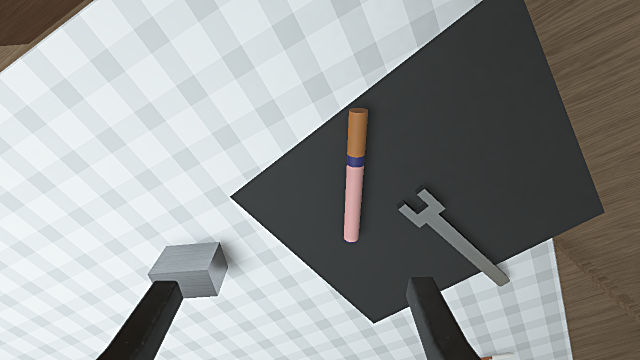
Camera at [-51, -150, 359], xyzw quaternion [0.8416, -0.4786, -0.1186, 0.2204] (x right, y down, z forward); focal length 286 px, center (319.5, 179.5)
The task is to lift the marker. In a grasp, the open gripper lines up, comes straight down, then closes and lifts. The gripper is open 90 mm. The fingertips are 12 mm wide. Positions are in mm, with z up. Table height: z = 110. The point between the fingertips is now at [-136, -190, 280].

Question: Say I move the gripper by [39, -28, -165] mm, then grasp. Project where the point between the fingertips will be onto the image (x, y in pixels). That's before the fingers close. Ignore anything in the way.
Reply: [356, 117]

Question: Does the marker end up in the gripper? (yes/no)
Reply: yes
